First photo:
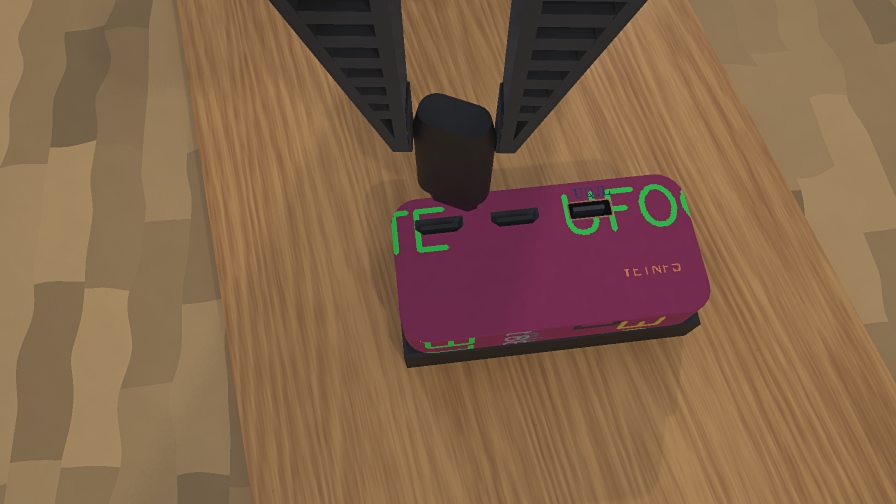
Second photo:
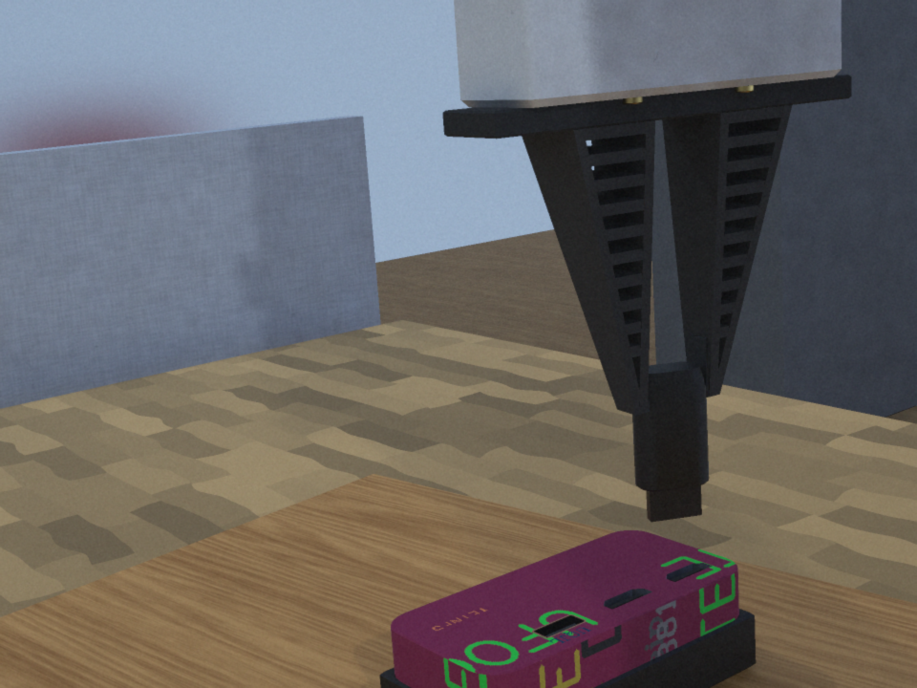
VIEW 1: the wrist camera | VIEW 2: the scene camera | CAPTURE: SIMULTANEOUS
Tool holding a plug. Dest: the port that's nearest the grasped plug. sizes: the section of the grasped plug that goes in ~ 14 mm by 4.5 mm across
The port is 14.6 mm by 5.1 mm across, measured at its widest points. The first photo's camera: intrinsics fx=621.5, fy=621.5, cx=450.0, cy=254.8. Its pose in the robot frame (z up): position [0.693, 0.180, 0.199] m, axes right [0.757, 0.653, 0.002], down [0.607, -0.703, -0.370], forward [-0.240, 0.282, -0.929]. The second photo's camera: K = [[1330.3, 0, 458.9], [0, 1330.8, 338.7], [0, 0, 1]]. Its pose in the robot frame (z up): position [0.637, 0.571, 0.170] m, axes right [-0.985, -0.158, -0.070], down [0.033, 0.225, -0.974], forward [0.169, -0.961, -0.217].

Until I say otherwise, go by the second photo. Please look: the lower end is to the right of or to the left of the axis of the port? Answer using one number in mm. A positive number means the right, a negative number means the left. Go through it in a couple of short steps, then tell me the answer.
Lower end at (673, 516), port at (686, 571)
Gap along the axis ≈ 16.6 mm
Pushed straight in, it lands at (675, 575)
Its miss has a component of 11.3 px to the left
Scale that way ≈ 3.83 px/mm
Offset = 11.3 / 3.83 = 3.0 mm
=> -3.0
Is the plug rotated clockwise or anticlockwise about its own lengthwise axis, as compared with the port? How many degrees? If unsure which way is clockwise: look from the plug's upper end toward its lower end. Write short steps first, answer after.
Across its lower end, its midline runs from (647, 519) to (698, 512)
Matched to the port, that would run from (654, 523) to (691, 509)
So it's rolled about 27° clockwise
=> Clockwise, 27 deg
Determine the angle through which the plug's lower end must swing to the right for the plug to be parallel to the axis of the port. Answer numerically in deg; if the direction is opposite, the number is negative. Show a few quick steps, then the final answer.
Lower end at (673, 516)
30 mm back along its center line: (669, 405)
If it were straight, that would be at (669, 405)
The difference has a component of 0.0 px to the left
At about 3.96 px/mm, that's 0.0 / 3.96 = 0.0 mm
Its upper end leans asin(0.0 / 30) = 0° that way
=> 0
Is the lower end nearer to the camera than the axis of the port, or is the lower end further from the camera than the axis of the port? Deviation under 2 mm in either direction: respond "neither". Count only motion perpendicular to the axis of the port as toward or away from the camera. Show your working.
The second photo: lower end at (673, 516), port at (686, 571)
The first photo: lower end at (453, 199), port at (439, 225)
Let g be the gap along the axis, d the offset away from the second photo's camera, and s the offset to the right in the second photo
s ≈ -3.0 mm
In the second photo it looks 14.2 mm out along the axis: 0.92 g + 0.39 d = 14.2
In the first photo it looks 7.0 mm out along the axis: 0.41 g - 0.67 d + 0.61 s = 7.0
Solving: g = 16.7 mm, d = -3.0 mm
=> Nearer
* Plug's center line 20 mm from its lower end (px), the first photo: (453, 162)
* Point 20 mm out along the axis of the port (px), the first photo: (438, 194)
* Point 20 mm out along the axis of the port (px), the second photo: (684, 499)
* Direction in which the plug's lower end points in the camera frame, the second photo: [0.07, 0.97, 0.22]
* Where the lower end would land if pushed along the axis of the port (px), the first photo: (452, 224)
